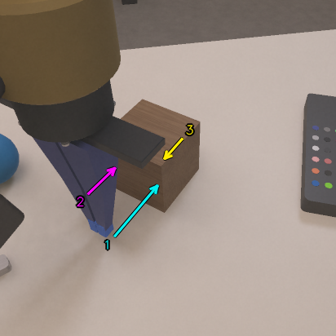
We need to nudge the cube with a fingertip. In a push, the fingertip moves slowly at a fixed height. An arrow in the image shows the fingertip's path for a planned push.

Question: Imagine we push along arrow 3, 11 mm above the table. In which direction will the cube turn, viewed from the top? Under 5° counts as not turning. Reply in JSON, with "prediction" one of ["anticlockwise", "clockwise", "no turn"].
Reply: {"prediction": "no turn"}
